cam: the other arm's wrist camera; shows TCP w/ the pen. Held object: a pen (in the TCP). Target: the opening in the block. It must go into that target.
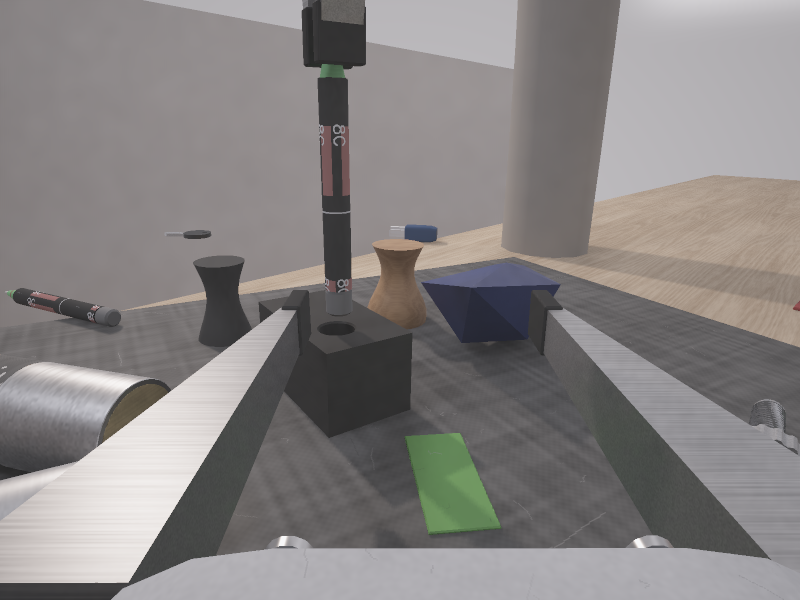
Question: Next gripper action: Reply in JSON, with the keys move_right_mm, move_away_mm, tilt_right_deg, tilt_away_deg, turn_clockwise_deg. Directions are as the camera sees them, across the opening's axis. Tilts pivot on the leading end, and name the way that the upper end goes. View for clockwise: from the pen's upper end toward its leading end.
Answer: {"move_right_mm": -1.0, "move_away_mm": 0.0, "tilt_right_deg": 0, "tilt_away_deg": 0, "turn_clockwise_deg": 0}
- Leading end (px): (339, 312)
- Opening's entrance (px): (336, 328)
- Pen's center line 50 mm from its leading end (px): (335, 175)
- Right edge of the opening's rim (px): (354, 327)
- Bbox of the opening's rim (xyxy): [318, 321, 354, 334]
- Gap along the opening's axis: 6.1 mm
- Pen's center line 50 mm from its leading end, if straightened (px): (336, 175)
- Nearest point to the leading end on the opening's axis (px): (336, 312)
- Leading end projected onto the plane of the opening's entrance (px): (339, 328)
